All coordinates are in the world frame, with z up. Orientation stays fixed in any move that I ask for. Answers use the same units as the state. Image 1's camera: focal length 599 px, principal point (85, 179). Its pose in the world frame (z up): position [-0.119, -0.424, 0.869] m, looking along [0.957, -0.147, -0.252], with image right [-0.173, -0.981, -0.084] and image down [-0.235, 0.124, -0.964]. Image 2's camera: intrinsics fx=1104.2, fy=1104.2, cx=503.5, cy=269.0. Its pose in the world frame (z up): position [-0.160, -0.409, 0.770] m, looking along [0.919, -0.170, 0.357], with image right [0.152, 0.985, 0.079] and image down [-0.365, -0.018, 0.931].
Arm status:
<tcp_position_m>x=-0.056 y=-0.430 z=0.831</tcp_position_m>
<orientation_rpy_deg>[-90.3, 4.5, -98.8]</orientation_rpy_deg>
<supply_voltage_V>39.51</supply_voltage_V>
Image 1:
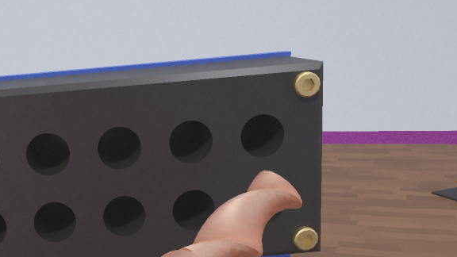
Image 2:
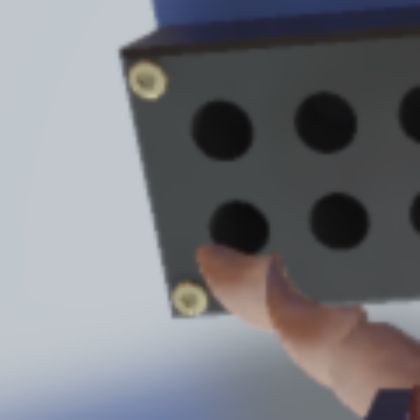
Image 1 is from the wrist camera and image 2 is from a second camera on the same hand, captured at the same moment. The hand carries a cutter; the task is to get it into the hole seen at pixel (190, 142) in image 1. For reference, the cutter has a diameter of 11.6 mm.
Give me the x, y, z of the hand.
x=-0.056 y=-0.430 z=0.831
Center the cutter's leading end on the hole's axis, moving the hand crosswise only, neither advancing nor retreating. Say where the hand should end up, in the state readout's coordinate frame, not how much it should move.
x=-0.054 y=-0.417 z=0.836
